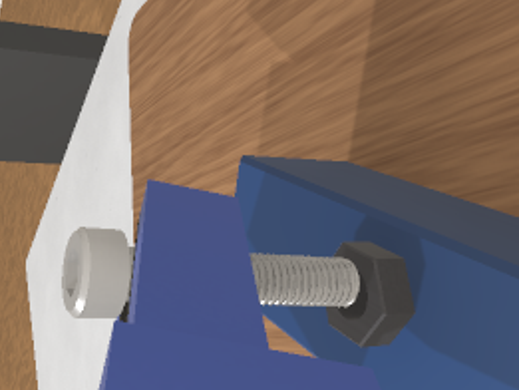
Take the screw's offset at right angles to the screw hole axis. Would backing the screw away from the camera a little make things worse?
No
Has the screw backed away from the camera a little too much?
No
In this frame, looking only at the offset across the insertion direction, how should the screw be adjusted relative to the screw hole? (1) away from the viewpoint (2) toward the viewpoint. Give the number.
1
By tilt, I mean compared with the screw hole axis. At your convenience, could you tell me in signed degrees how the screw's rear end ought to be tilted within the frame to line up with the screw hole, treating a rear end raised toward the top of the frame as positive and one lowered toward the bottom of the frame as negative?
-3°
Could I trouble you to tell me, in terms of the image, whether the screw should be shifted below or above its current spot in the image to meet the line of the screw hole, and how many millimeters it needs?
Below, 2 mm
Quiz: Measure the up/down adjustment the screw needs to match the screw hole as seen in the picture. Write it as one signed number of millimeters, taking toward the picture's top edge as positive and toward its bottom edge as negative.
-2 mm
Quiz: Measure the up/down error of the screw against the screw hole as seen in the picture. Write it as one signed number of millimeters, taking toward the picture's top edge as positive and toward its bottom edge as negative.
+2 mm
